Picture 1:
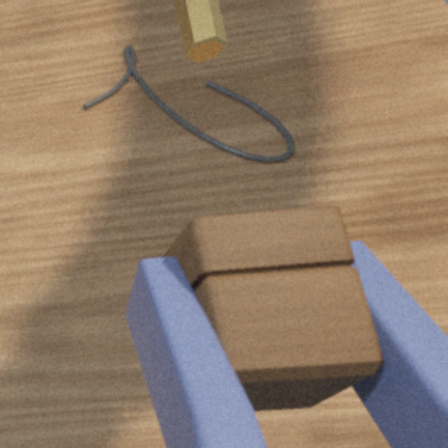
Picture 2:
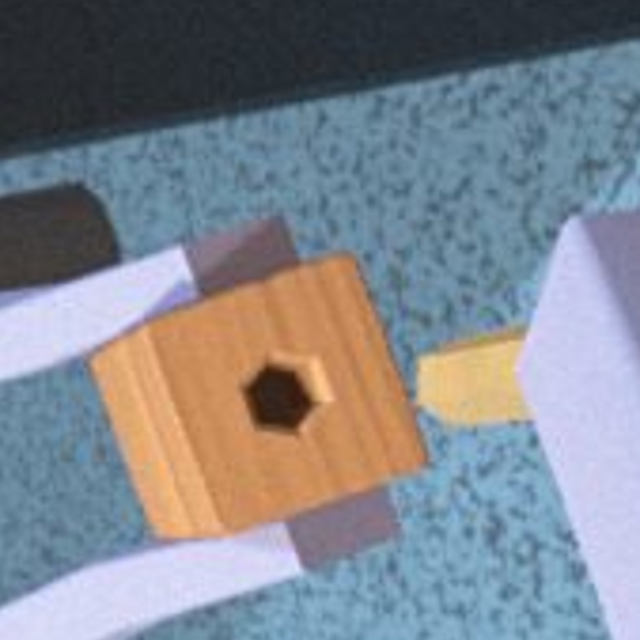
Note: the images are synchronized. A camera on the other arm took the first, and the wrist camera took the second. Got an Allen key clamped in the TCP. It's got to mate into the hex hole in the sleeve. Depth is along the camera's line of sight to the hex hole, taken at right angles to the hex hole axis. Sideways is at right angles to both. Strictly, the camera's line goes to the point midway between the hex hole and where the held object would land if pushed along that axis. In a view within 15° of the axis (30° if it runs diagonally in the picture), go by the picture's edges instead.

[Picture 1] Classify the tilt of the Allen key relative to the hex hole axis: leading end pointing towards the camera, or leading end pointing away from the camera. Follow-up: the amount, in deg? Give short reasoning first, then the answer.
Leading end at (206, 51)
10 mm back along its center line: (196, 2)
If it were straight, that would be at (194, 1)
The difference has a component of 1.4 px away from the camera
At about 3.79 px/mm, that's 1.4 / 3.79 = 0.4 mm
Its tail end leans asin(0.4 / 10) = 2° that way, so its leading end points towards the camera
Answer: towards, 2 deg

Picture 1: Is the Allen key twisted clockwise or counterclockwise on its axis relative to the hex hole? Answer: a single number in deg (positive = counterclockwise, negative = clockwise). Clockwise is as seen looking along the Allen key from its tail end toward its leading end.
-22

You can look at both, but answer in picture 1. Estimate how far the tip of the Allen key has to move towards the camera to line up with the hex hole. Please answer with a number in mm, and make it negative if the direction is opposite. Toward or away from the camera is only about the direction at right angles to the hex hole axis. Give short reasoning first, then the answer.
Picture 1: leading end at (206, 51), hex hole at (237, 241)
Picture 2: leading end at (456, 382), hex hole at (286, 393)
Let g be the gap along the axis, d the offset away from picture 1's camera, and s the offset to the right in picture 1
s ≈ 2.0 mm
In picture 1 it looks 31.2 mm out along the axis: 0.92 g - 0.39 d = 31.2
In picture 2 it looks 10.6 mm out along the axis: 0.28 g + 0.88 d - 0.39 s = 10.6
Solving: g = 34.7 mm, d = 1.9 mm
Answer: 1.9
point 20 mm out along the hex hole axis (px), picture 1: (209, 126)
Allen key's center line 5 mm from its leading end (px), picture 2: (486, 378)
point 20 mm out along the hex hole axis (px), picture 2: (363, 370)
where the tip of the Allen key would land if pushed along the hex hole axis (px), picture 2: (306, 419)
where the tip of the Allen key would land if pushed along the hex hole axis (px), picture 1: (253, 242)

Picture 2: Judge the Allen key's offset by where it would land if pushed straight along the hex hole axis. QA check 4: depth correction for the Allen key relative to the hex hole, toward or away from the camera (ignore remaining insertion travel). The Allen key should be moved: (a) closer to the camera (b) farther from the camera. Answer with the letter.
a

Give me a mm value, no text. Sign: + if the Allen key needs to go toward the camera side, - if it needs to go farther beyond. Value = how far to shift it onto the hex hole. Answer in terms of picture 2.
1.0

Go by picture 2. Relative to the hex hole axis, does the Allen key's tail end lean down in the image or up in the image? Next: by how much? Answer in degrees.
down, 2 deg
